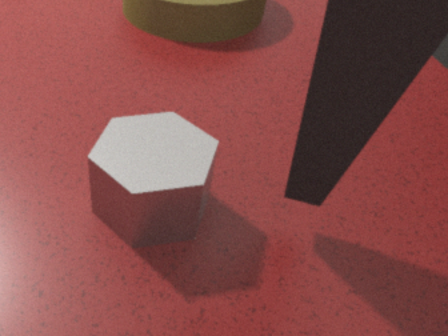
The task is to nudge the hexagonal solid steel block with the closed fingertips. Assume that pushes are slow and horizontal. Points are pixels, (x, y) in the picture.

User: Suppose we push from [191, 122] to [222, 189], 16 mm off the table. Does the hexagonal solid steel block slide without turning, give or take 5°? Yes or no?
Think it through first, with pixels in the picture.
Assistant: In the picture, it goes mostly down.
The center of mass is at [152, 178].
The push's line passes right of the center of mass.
Pushing down, right of the center of mass, turns it clockwise.
Answer: No
